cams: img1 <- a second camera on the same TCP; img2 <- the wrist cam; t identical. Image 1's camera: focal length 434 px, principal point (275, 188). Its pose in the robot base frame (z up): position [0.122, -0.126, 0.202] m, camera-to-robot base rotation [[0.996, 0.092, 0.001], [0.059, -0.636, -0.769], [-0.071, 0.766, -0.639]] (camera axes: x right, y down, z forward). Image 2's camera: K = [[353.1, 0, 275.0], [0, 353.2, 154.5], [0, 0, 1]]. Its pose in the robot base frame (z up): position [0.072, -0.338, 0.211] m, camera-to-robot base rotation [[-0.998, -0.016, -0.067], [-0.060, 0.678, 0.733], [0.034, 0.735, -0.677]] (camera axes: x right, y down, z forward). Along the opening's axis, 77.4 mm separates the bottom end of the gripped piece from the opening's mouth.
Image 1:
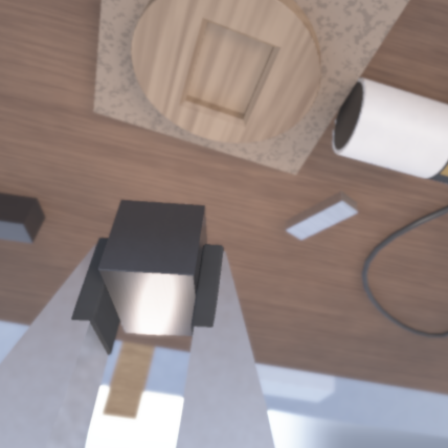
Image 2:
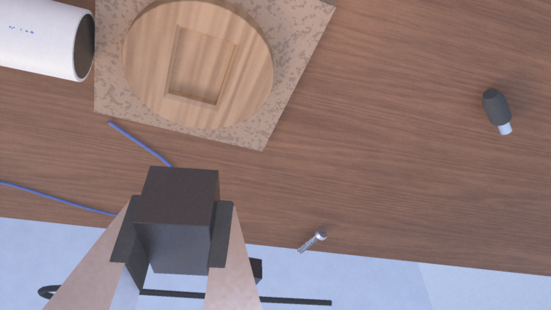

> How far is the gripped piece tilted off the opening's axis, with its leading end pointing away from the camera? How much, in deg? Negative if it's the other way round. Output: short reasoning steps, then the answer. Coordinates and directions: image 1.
If it were straight, the gripped piece would be seen about 59° from end-on
It's seen about 57° from end-on
Its tail end leans 59 - 57 = 2° nearer to the camera, so its leading end points further from the camera
Answer: 2
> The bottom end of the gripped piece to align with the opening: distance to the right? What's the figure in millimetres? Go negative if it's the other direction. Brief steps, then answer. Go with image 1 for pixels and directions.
Leading end at (170, 240), opening at (226, 78)
Gap along the axis ≈ 77.4 mm
Pushed straight in, it lands at (213, 77)
Its miss has a component of 12.6 px to the left
Scale that way ≈ 2.54 px/mm
Offset = 12.6 / 2.54 = 5.0 mm
Answer: 5.0
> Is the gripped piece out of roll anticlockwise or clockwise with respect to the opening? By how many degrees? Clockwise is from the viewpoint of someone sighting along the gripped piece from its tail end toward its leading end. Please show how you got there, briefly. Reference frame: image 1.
Across its leading end, its midline runs from (132, 237) to (207, 242)
Matched to the opening, that would run from (131, 231) to (206, 248)
So it's rolled about 16° anticlockwise
Answer: 16° anticlockwise
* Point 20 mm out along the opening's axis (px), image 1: (218, 111)
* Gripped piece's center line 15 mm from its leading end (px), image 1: (159, 287)
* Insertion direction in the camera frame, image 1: [0.07, -0.77, 0.64]
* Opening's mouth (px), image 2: (199, 72)
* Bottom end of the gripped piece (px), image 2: (190, 198)
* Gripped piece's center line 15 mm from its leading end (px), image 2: (181, 236)
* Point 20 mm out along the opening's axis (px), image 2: (194, 97)
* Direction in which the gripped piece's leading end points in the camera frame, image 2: [0.02, -0.75, 0.66]
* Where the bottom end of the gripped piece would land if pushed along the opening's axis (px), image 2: (210, 72)
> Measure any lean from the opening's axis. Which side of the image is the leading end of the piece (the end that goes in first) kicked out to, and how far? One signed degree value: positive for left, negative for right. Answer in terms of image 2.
-2°
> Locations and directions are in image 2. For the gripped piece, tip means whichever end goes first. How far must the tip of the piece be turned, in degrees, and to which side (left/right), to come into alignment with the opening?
2 degrees, left
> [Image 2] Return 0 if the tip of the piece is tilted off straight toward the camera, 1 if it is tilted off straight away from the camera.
0
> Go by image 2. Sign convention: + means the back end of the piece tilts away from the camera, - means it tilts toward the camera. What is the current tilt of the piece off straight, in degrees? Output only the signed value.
+2
